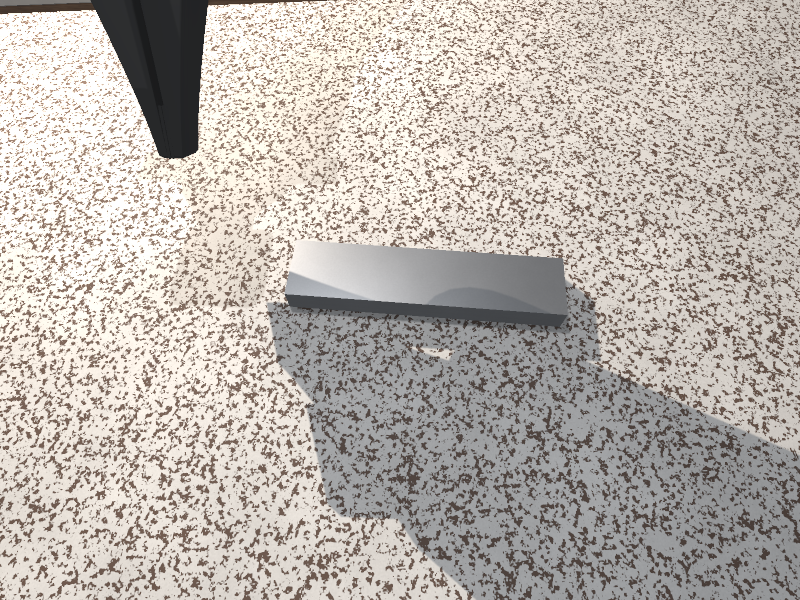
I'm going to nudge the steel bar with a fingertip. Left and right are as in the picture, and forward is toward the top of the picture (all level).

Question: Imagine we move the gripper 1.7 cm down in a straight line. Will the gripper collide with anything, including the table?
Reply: No
